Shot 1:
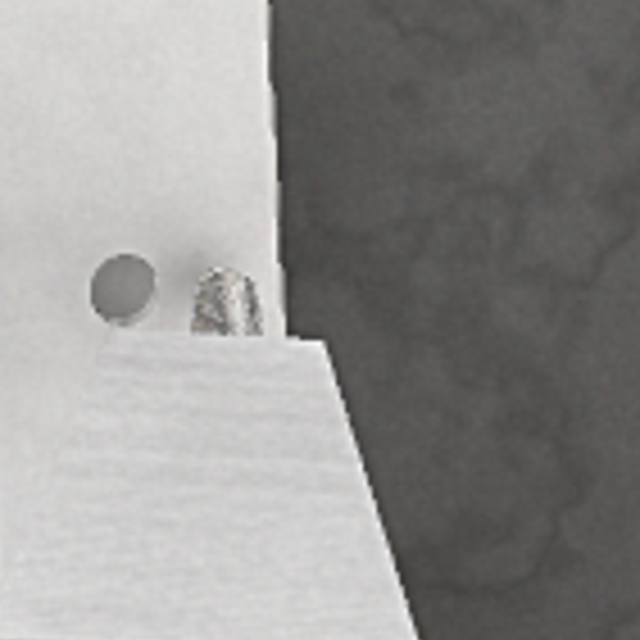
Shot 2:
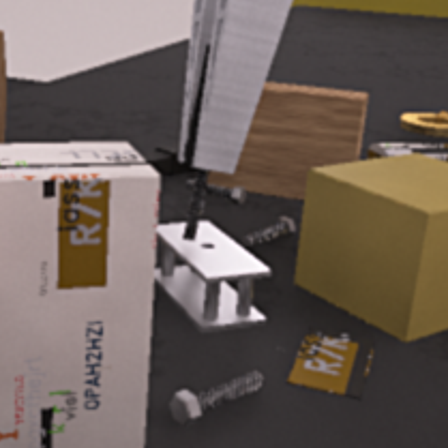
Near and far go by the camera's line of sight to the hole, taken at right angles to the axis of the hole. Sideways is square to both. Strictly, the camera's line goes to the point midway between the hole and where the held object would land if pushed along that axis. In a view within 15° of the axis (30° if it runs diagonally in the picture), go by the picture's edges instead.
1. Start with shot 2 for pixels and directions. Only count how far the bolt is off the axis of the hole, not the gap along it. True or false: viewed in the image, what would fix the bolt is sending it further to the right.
True
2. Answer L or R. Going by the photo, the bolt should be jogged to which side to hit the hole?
R
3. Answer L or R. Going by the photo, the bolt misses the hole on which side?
L
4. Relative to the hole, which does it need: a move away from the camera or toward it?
away
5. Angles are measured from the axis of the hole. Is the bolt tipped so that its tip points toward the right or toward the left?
Its tip points toward the left.
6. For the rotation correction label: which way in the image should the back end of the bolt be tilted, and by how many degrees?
Left, 7.3°
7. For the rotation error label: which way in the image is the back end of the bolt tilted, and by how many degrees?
Right, 7.3°
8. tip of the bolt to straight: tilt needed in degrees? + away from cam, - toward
+12.9°
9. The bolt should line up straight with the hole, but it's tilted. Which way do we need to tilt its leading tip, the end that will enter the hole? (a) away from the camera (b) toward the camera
a
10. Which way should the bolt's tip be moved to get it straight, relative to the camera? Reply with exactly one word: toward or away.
away
